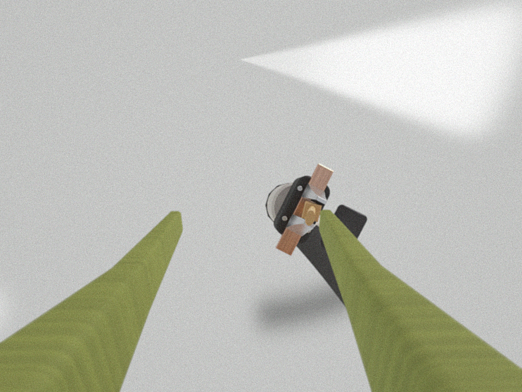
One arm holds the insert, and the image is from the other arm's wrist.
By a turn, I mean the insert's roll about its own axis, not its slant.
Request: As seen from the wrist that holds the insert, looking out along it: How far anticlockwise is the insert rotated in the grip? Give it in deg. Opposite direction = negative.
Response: -13
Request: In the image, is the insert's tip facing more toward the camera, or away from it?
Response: toward
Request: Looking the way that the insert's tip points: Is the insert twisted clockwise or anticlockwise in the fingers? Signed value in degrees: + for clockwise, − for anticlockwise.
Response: 13
